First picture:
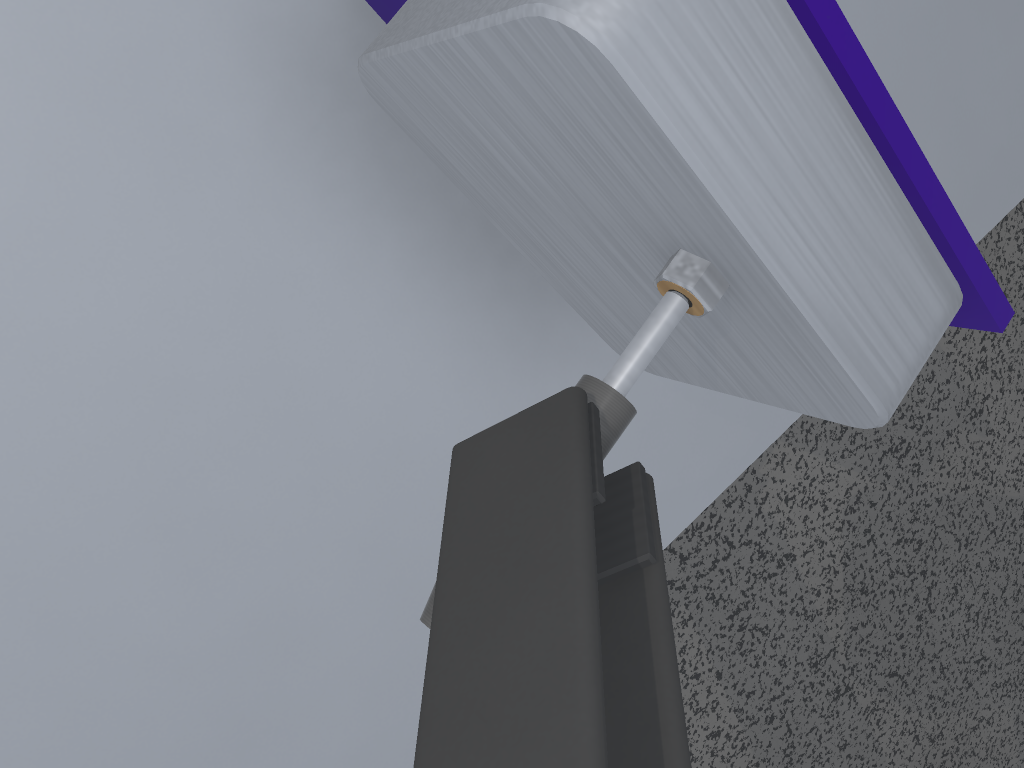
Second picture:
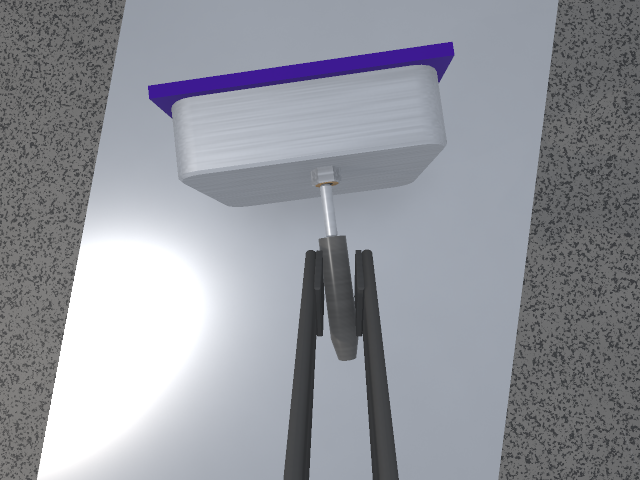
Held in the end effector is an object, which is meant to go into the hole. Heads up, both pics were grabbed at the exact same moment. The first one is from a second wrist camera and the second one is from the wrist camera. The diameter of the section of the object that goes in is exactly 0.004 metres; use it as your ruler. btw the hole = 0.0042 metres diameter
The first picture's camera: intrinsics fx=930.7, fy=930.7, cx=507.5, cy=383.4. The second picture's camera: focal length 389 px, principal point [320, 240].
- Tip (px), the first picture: [679, 297]
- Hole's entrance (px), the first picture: [680, 298]
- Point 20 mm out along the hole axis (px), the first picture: [604, 406]
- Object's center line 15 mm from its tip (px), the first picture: [621, 378]
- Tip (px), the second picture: [325, 184]
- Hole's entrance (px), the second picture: [327, 184]
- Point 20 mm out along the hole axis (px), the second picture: [334, 242]
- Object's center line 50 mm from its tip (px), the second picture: [344, 331]
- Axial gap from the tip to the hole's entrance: 0.2 mm
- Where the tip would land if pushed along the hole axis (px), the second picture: [325, 184]
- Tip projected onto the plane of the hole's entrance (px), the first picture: [680, 296]
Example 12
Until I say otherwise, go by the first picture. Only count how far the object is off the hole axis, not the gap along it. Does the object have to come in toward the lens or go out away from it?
out
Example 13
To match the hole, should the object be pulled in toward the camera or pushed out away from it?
Pushed out
